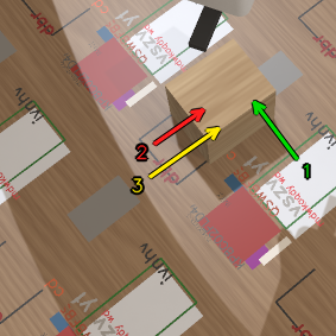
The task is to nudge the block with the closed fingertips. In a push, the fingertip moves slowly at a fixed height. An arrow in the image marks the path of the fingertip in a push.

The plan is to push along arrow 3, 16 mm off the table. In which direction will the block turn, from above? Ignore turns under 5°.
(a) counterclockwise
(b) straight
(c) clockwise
a
